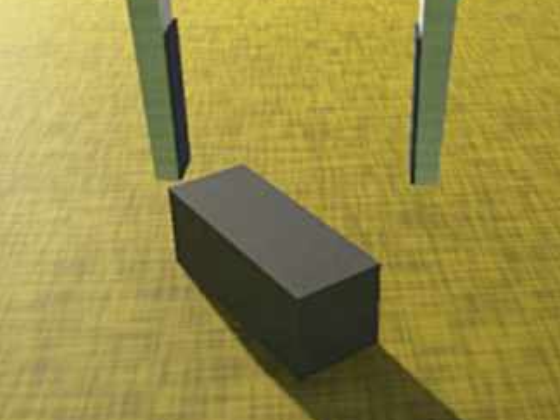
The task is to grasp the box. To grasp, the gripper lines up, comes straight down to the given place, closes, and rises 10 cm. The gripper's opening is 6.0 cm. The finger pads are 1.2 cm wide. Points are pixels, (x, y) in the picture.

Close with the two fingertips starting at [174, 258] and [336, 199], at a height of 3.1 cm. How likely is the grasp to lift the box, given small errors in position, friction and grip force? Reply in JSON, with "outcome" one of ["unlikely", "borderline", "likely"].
{"outcome": "borderline"}
